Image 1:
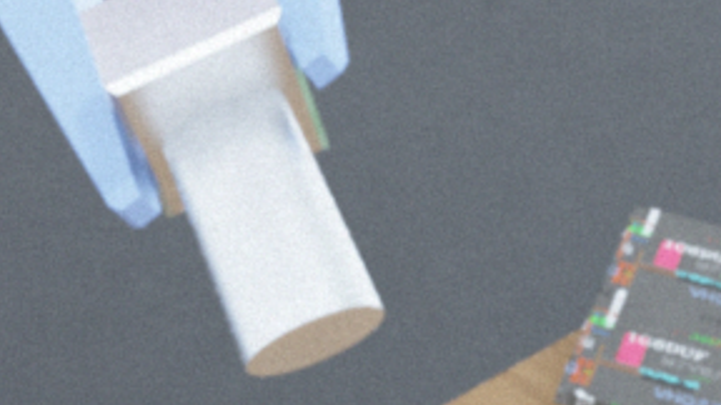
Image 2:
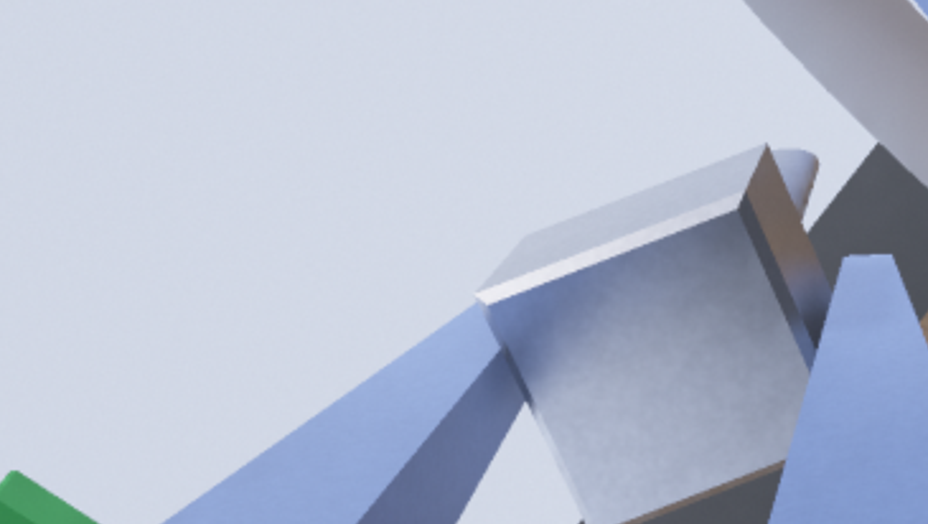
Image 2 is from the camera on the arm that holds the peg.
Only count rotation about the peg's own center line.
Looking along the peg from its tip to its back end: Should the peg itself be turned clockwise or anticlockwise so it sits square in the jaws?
Anticlockwise

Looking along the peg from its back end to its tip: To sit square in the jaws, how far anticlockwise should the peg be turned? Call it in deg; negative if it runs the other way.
-18

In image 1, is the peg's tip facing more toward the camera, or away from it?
Toward

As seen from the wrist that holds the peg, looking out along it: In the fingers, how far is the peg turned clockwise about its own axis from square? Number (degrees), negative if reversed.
-18
